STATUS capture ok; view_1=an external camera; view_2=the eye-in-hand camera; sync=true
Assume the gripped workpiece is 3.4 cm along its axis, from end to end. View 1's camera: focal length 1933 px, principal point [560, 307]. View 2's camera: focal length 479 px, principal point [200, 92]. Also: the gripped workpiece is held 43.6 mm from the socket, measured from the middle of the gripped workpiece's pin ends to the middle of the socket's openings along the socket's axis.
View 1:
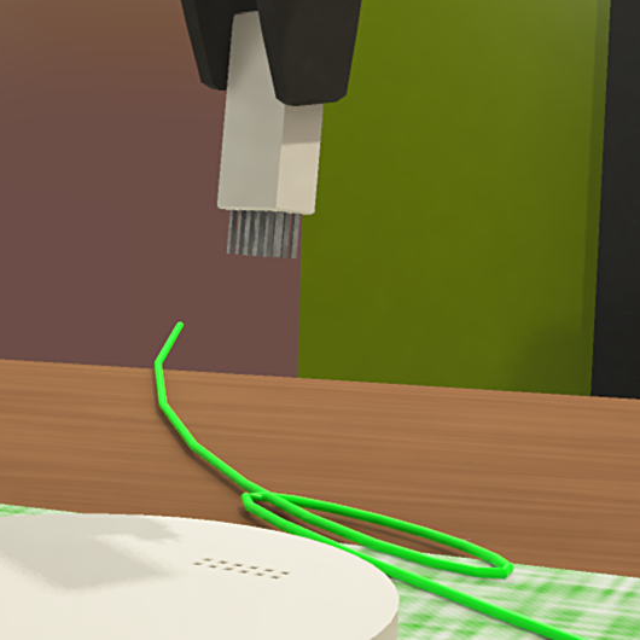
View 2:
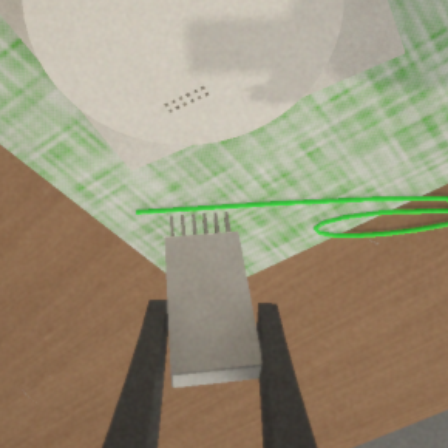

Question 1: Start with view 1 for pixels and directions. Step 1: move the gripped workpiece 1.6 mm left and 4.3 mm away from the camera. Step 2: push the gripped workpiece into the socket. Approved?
No. That move goes the wrong way. Tilt the gripped workpiece's tail end 3° left and 7° toward the camera, pivoting on its tip. Twist it 28° counterclockwise, as seen from its tail end. Shift the gripped workpiece 1.6 mm left and 4.3 mm toward the camera. Then guide it straight in.
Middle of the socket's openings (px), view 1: [240, 568]
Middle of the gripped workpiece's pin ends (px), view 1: [260, 256]
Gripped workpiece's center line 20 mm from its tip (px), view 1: [273, 113]
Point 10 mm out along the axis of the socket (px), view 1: [242, 498]
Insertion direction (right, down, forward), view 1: [-0.05, 0.99, 0.13]
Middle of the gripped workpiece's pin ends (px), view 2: [198, 217]
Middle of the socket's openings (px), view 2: [186, 99]
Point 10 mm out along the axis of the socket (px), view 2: [186, 119]
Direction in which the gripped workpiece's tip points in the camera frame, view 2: [-0.10, -0.64, 0.76]
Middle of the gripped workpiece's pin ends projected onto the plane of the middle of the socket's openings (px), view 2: [196, 109]
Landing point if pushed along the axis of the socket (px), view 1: [252, 560]
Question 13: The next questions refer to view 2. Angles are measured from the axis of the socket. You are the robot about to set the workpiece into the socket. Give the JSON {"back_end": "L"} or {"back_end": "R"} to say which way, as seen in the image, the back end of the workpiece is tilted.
{"back_end": "R"}
